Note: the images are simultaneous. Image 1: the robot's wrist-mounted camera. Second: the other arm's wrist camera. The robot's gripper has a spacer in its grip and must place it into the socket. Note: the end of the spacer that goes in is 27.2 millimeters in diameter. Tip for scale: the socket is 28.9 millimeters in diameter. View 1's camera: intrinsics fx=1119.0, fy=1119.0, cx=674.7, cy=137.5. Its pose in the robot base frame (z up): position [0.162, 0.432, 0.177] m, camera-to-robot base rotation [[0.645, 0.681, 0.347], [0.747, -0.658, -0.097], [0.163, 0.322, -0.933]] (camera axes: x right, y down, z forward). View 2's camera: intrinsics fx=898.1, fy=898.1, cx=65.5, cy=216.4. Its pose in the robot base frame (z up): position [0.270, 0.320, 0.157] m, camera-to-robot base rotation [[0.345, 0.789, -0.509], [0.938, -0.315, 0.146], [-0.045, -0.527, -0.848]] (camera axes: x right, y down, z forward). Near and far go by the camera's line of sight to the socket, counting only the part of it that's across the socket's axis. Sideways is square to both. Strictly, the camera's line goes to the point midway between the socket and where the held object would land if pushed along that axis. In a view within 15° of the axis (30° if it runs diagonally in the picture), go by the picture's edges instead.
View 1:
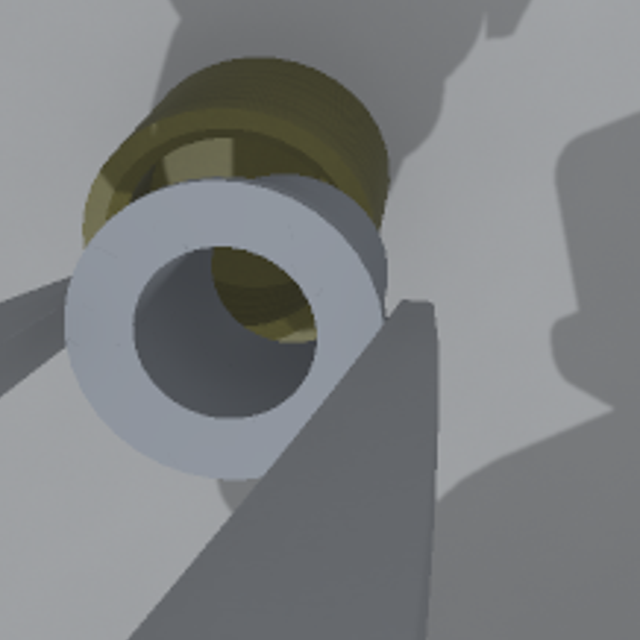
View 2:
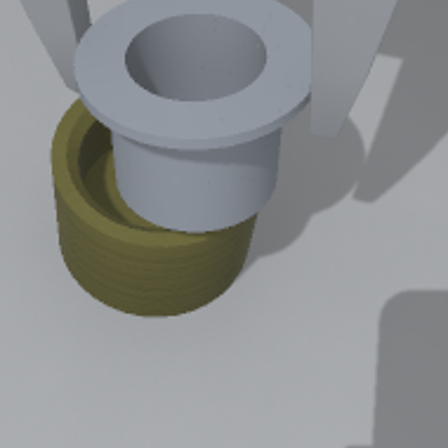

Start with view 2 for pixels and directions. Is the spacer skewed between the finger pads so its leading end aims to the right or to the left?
Left
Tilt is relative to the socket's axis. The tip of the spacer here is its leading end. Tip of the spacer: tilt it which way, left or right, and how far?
5° to the left
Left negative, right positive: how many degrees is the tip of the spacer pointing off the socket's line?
5°
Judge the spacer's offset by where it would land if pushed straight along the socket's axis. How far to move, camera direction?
5.3 mm away from the camera.
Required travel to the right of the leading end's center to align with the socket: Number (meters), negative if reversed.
-0.0066
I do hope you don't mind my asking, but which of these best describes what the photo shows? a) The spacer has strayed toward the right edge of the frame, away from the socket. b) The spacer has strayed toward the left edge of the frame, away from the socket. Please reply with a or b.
a
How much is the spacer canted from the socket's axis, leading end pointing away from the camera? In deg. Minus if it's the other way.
-10
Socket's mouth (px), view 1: (232, 240)
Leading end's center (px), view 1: (289, 270)
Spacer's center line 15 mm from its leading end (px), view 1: (253, 306)
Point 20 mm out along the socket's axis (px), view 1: (198, 307)
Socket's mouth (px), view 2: (158, 152)
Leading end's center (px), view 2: (195, 171)
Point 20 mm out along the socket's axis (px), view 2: (164, 78)
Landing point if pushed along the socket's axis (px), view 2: (194, 180)
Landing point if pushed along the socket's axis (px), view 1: (292, 261)
